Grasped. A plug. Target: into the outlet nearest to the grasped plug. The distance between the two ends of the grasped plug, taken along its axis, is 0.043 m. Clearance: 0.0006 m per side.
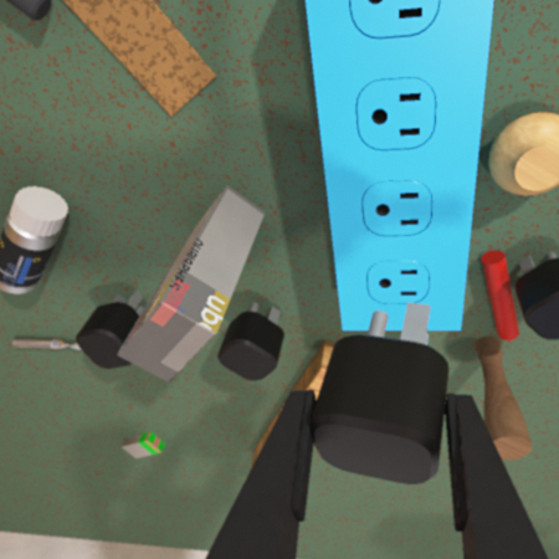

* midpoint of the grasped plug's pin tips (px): [400, 317]
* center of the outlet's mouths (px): [396, 209]
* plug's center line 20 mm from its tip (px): [388, 374]
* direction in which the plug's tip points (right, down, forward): [0.25, -0.70, 0.67]
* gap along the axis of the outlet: 72.8 mm
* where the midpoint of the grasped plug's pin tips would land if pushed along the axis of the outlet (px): [398, 195]
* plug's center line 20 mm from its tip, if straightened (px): [401, 370]

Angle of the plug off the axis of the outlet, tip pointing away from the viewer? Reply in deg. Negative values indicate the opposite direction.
-6

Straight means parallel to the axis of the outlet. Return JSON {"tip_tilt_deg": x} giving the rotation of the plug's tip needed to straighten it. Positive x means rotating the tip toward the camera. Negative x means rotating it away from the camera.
{"tip_tilt_deg": -6}

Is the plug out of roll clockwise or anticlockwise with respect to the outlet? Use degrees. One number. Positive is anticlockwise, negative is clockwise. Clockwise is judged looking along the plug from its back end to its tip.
-1

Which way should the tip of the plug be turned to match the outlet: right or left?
Left

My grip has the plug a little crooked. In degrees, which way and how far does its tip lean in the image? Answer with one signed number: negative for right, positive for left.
-10°

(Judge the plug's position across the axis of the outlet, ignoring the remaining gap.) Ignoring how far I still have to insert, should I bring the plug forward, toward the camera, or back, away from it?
I should bring it back.

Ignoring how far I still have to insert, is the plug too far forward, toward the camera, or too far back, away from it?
It's too far forward.
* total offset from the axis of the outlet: 6.8 mm
